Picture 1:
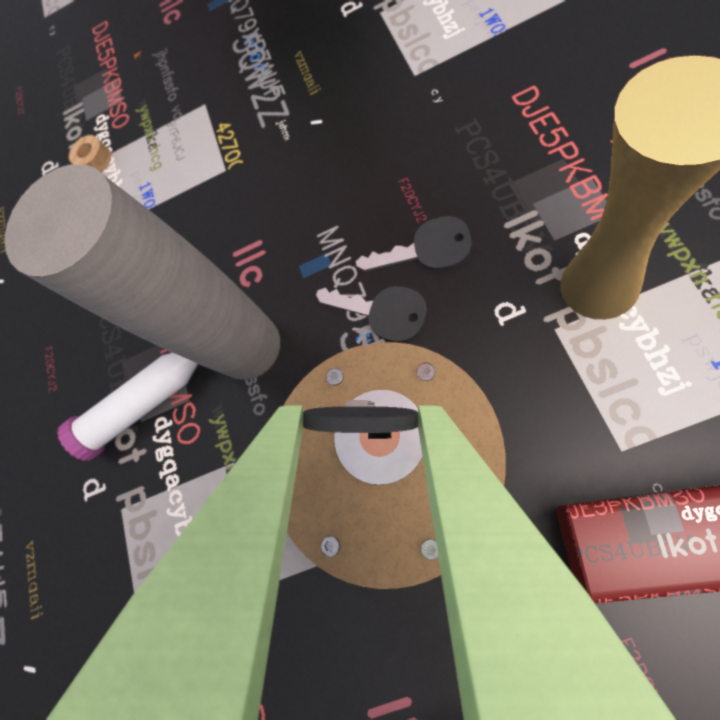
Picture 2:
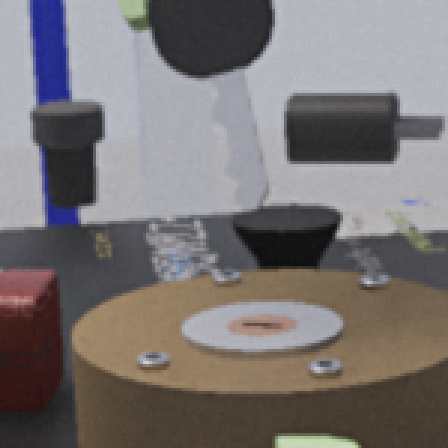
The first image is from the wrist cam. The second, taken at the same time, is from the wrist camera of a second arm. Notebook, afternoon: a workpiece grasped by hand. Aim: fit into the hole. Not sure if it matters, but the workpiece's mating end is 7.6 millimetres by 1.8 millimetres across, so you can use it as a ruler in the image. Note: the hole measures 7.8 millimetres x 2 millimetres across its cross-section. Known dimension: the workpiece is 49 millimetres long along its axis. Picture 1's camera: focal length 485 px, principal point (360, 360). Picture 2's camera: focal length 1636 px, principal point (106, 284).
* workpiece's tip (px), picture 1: (360, 403)
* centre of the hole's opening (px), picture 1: (379, 435)
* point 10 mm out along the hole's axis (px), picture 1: (372, 431)
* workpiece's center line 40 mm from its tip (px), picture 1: (360, 419)
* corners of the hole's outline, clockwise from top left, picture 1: (367, 432), (391, 432), (391, 438), (367, 439)
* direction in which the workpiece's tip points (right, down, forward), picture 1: [0.00, 0.01, 1.00]
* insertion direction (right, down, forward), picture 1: [0.25, 0.28, 0.93]
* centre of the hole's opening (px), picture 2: (262, 324)
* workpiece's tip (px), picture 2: (252, 210)
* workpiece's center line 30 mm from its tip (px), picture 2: (219, 53)
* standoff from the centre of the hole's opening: 24.2 mm
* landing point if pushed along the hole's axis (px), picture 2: (257, 334)
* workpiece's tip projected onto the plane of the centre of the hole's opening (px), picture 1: (378, 417)
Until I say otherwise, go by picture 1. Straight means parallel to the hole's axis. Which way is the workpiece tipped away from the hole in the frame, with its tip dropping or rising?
rising
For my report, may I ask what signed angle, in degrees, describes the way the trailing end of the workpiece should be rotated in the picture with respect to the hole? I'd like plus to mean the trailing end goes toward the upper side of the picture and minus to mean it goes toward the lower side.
+16.6°
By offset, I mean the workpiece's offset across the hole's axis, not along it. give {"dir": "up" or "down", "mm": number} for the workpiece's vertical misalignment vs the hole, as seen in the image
{"dir": "up", "mm": 6.0}
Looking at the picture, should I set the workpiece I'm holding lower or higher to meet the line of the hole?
lower
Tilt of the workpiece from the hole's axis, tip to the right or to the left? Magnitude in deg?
left, 13.7°
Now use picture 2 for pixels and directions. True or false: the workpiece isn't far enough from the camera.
True
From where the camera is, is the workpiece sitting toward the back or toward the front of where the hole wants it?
front
